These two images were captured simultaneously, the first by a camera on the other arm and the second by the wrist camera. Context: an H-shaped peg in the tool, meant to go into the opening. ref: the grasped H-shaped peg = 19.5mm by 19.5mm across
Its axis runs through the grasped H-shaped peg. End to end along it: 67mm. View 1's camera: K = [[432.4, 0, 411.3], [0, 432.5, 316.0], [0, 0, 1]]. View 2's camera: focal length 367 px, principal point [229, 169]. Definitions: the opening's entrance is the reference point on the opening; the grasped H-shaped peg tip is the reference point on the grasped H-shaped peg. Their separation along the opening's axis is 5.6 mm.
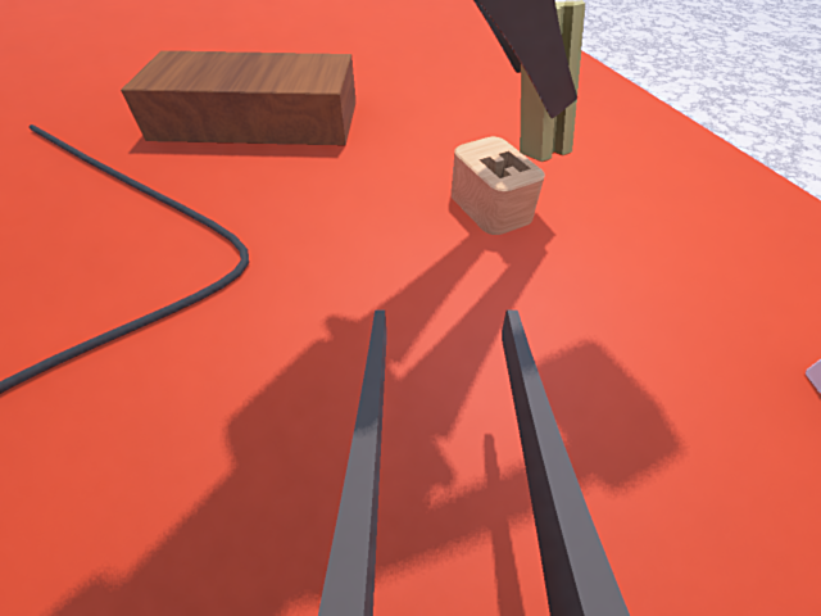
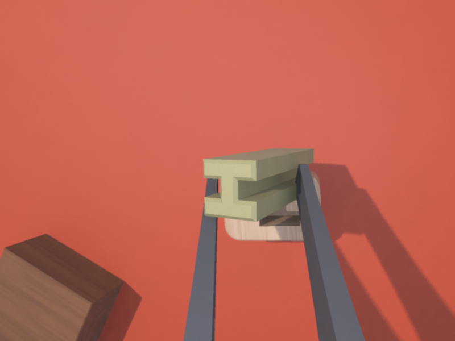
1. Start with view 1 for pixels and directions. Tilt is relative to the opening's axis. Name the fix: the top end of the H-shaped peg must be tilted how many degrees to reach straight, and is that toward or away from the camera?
10.0 degrees toward the camera
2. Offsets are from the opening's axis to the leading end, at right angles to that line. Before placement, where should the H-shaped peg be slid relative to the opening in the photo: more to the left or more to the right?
It should be slid more to the left.
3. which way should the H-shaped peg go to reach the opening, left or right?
left
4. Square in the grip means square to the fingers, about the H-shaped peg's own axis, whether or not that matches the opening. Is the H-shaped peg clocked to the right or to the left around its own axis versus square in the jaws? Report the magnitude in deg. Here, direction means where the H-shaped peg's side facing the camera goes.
1.2° right
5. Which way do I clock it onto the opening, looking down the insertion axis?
Counterclockwise
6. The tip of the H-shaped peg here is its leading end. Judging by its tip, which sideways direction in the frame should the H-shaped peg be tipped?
Left
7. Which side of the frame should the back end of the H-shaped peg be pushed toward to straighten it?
Right
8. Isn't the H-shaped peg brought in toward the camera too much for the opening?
No
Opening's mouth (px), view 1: [504, 164]
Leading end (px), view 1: [545, 154]
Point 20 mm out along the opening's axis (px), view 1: [511, 129]
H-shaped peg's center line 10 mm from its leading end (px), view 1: [546, 135]
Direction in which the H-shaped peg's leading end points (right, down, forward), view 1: [0.14, 0.78, 0.61]
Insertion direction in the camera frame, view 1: [-0.01, 0.63, 0.77]
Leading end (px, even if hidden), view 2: [294, 168]
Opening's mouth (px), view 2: [278, 206]
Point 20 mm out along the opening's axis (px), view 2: [273, 213]
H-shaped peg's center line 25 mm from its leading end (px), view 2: [275, 174]
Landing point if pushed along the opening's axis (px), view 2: [295, 167]
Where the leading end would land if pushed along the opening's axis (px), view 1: [542, 163]
